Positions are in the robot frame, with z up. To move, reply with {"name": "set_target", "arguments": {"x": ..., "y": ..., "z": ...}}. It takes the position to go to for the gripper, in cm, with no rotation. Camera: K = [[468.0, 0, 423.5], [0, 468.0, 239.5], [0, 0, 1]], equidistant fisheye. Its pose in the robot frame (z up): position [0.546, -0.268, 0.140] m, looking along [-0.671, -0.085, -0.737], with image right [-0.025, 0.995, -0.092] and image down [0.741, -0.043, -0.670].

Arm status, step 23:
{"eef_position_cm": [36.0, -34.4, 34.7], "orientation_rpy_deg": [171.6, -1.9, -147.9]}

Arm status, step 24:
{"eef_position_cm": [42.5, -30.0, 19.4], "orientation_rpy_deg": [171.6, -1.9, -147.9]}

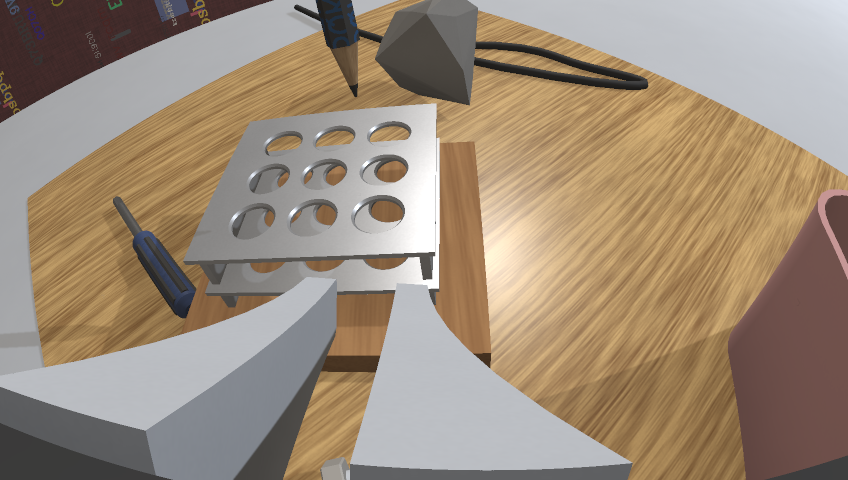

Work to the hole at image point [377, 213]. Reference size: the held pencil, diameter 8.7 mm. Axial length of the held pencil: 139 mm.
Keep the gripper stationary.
{"name": "set_target", "arguments": {"x": 42.5, "y": -30.0, "z": 19.4}}
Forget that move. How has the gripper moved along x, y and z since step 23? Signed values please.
[6.5, 4.4, -15.3]
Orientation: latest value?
[171.6, -1.9, -147.9]
